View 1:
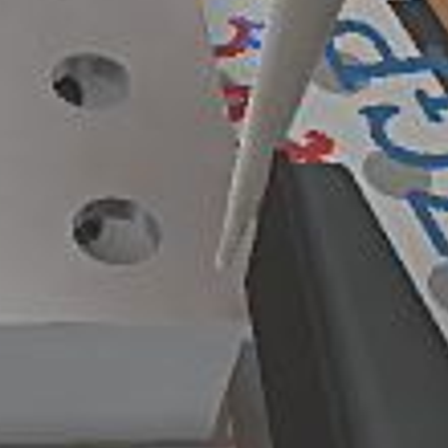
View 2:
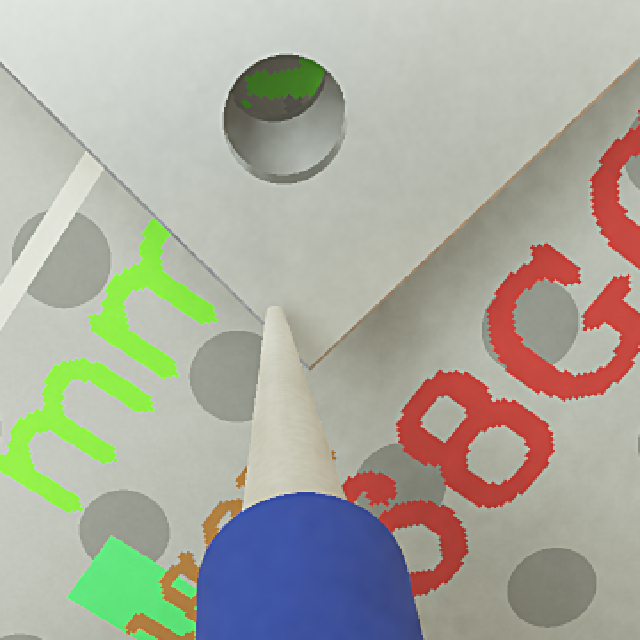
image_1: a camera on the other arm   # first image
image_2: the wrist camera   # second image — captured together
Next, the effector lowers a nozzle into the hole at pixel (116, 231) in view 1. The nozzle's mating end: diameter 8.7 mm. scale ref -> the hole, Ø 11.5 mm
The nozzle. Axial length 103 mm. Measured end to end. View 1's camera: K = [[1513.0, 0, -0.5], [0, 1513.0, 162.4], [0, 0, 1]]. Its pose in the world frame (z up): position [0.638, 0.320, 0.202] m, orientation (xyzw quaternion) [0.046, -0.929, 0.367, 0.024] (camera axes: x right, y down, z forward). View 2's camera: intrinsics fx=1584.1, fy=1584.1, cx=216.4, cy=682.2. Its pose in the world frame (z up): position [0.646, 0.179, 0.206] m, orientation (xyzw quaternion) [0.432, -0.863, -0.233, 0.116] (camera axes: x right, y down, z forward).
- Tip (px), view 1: x=222, y=265
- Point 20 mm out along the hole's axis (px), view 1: x=138, y=123
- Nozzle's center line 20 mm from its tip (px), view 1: x=257, y=154
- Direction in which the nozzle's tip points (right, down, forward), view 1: [-0.09, 0.67, 0.73]
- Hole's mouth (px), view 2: x=285, y=120
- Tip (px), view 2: x=275, y=314
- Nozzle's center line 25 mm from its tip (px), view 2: x=284, y=413
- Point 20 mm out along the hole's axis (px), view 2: x=294, y=168
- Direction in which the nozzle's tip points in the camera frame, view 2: [0.00, -0.51, 0.86]
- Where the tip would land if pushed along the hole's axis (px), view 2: x=272, y=291
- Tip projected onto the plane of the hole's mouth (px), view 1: x=212, y=302
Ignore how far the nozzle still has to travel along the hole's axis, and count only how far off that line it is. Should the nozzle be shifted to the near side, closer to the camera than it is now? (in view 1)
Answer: No
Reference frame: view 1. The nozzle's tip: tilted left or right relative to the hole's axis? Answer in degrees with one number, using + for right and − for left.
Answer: -1
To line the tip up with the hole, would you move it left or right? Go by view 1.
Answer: Left
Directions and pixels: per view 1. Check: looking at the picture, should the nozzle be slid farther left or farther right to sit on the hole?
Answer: Farther left
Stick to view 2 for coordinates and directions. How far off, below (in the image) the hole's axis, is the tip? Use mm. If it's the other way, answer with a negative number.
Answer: 16
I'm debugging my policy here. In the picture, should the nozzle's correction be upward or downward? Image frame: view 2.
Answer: Upward
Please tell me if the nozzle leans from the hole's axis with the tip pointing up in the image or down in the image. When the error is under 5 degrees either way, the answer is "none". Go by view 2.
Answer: none
